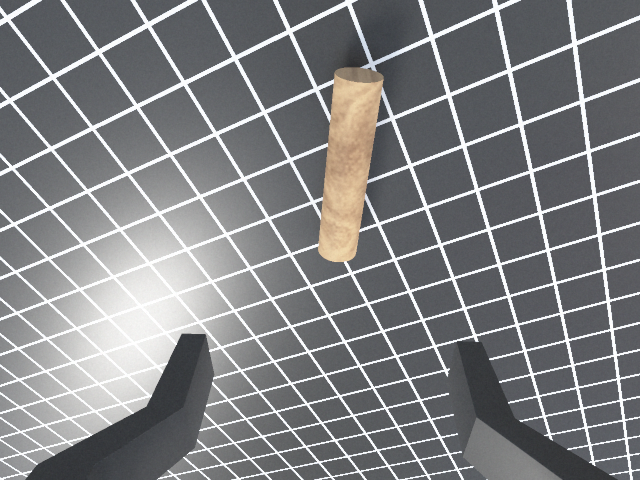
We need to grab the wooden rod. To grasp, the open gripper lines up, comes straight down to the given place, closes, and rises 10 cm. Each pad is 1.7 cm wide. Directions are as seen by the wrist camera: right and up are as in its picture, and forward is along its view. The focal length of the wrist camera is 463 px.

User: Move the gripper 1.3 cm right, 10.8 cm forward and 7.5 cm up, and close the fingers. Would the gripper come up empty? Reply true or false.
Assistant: true
